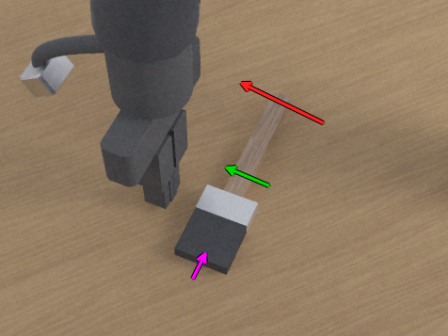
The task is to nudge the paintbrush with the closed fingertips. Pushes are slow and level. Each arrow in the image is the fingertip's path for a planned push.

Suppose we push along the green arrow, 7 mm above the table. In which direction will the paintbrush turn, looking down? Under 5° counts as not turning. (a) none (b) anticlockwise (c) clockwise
b
